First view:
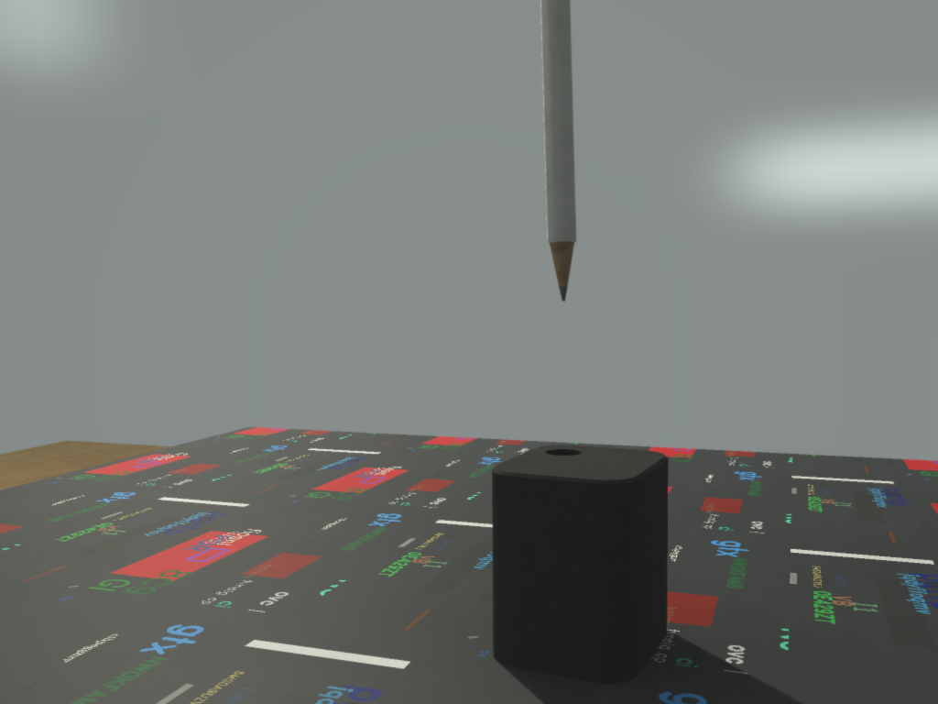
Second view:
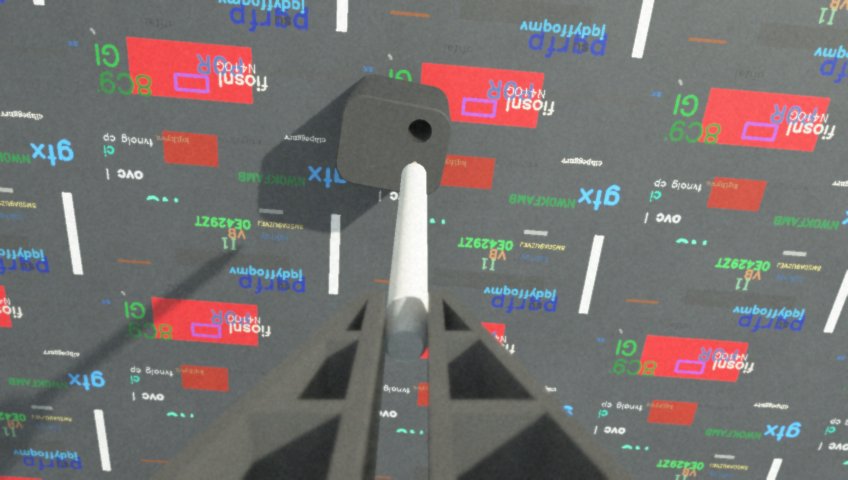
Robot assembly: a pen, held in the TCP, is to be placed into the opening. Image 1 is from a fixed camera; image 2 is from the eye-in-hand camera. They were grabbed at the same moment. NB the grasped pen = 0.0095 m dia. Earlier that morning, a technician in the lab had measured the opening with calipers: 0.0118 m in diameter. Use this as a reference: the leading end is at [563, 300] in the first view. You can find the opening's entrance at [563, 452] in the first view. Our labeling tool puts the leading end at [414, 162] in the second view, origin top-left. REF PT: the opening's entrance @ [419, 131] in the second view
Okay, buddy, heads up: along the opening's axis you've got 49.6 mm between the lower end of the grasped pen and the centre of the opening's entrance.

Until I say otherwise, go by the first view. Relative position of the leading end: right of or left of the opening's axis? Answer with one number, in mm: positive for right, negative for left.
0
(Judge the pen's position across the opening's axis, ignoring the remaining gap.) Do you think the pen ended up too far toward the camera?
Yes
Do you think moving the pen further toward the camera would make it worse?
Yes
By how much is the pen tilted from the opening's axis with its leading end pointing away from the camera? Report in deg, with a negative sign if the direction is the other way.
-1
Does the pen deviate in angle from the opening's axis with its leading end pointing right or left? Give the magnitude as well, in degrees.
Right, 1 degree
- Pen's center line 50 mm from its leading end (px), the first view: [559, 144]
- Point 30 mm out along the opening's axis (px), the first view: [563, 361]
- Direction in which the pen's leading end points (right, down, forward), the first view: [0.03, 1.00, 0.05]
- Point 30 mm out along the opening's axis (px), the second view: [418, 148]
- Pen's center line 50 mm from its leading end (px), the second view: [412, 201]
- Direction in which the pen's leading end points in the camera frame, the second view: [0.00, -0.38, 0.93]
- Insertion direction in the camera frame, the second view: [0.01, -0.40, 0.92]
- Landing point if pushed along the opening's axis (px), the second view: [416, 132]
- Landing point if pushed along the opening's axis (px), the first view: [563, 453]
